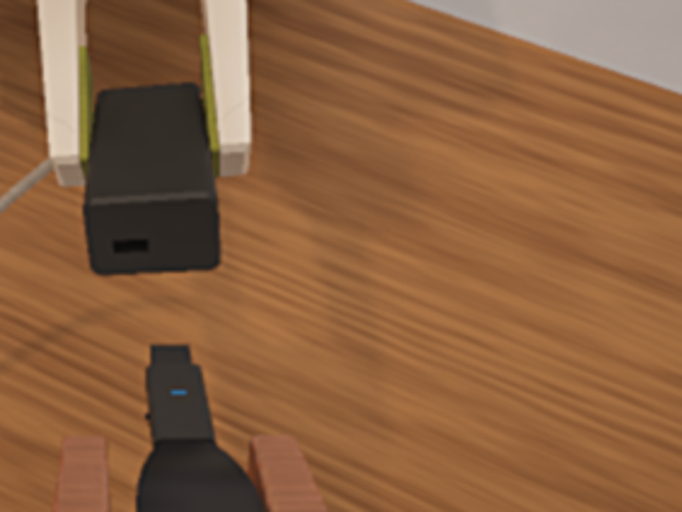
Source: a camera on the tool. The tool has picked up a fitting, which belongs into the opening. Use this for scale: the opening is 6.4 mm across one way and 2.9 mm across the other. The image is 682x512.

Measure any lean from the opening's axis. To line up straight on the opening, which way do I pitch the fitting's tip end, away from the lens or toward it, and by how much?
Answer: Toward the lens, 2°
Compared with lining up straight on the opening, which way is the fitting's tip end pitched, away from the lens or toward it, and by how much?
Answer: Away from the lens, 2°
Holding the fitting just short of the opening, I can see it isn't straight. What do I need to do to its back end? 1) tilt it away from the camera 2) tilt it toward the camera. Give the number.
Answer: 1
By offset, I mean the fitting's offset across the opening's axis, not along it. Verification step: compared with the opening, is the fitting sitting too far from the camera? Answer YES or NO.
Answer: YES
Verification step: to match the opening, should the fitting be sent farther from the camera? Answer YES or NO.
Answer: NO
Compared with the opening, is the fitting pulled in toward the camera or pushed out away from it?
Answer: Pushed out
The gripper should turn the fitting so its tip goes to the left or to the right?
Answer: So the tip goes to the right.
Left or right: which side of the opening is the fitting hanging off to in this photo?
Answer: right
